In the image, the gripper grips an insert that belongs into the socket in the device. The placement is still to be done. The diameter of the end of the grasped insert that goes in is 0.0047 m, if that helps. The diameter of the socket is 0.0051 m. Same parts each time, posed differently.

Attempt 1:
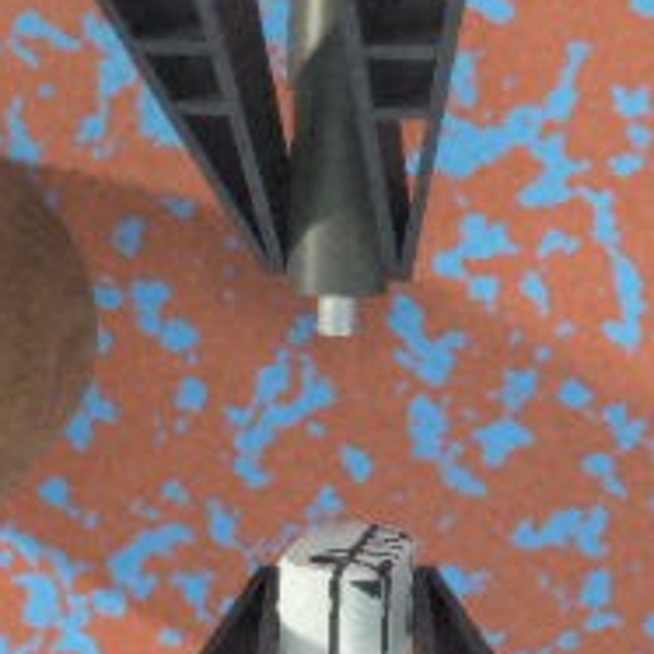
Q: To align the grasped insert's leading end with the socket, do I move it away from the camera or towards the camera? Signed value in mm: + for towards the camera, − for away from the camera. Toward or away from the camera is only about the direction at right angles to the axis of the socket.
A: 0.0
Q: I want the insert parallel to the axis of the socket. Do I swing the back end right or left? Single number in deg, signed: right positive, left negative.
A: 0.0
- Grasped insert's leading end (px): (336, 333)
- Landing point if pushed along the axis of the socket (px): (328, 559)
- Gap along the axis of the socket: 28.9 mm

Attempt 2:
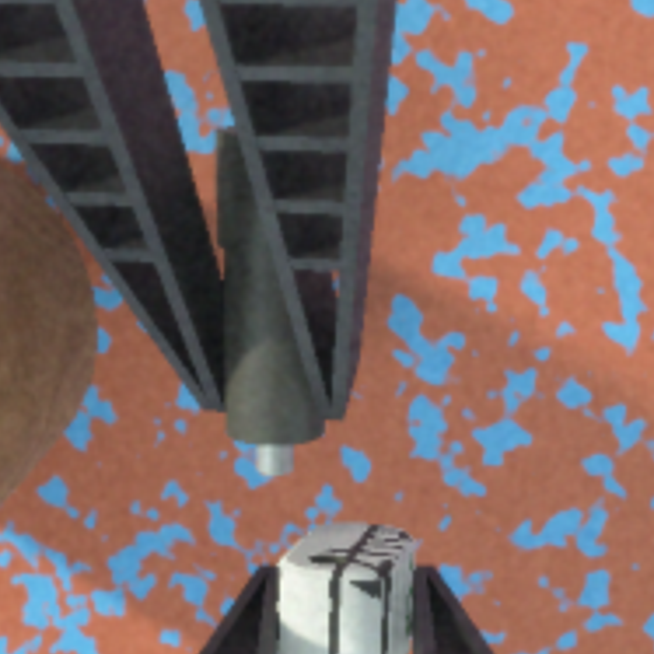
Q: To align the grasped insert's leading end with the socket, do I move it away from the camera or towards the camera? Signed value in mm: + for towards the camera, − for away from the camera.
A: 3.3
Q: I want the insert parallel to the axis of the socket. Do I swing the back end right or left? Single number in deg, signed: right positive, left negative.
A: 1.5
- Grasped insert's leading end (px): (275, 469)
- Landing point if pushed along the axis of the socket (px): (273, 551)
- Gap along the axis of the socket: 10.8 mm

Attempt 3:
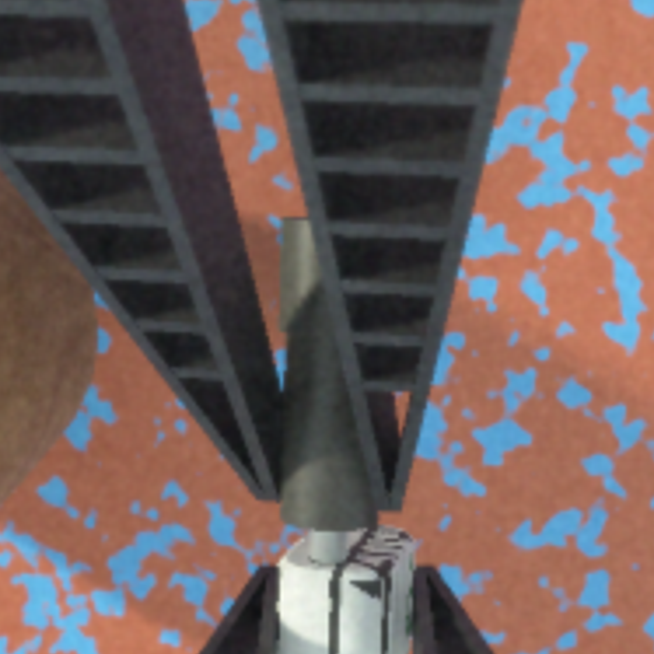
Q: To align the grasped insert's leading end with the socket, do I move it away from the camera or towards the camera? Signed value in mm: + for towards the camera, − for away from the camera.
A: 0.0
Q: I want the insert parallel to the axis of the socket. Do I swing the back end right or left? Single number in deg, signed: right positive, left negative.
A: 0.1
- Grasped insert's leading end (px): (328, 558)
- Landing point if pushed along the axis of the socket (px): (328, 559)
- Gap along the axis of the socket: 0.2 mm

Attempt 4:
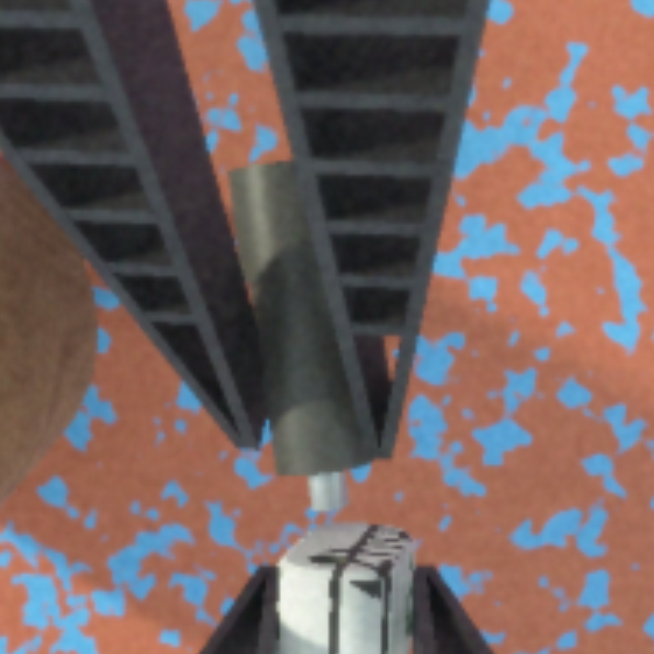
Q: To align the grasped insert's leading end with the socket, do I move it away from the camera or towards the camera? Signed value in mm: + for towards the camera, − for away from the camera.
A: -1.1
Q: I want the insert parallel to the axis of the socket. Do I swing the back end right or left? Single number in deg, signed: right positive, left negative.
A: 9.5
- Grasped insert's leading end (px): (330, 506)
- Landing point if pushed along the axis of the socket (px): (328, 561)
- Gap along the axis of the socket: 7.2 mm

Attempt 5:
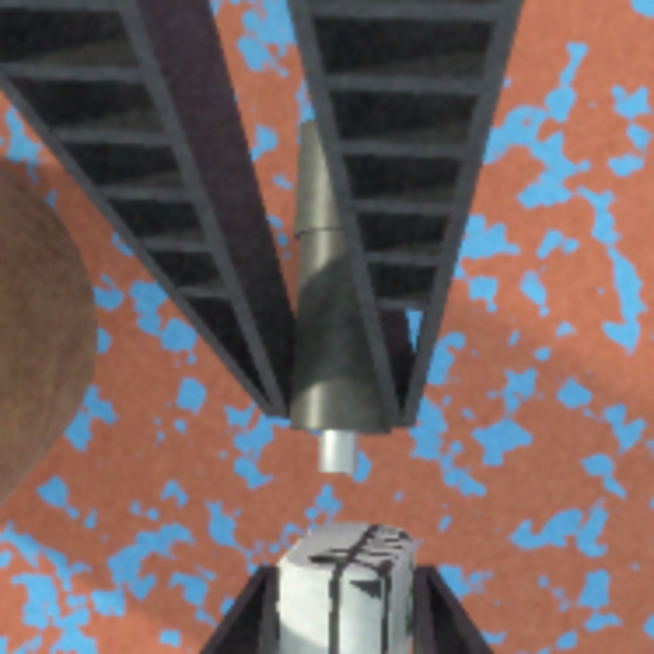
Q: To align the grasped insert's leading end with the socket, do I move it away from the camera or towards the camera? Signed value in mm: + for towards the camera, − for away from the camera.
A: -3.5
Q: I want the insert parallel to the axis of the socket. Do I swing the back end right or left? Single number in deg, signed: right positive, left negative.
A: -1.0
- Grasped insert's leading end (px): (338, 472)
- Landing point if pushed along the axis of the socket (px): (334, 567)
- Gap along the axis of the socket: 12.0 mm

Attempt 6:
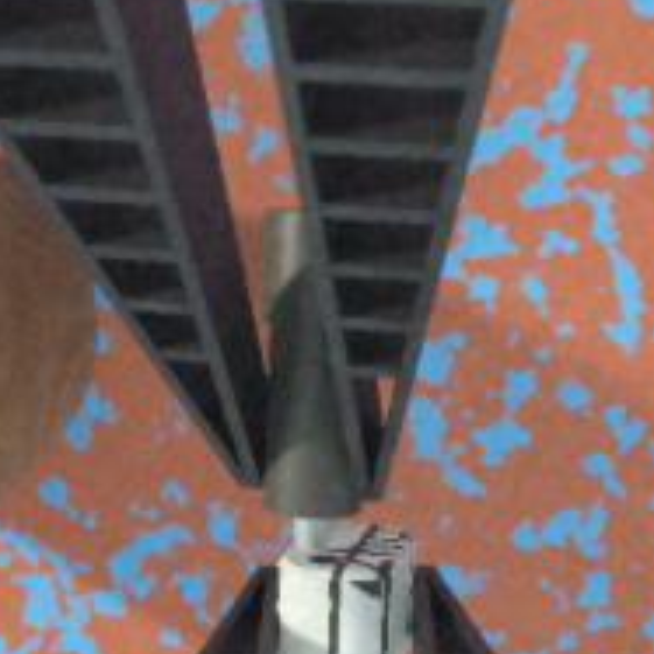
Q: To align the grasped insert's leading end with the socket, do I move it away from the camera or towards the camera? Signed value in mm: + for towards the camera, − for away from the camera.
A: 2.1
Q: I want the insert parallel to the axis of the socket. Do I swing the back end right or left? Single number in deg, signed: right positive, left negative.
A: 0.0
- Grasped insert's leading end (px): (311, 546)
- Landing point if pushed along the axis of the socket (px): (311, 554)
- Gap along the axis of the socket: 1.1 mm
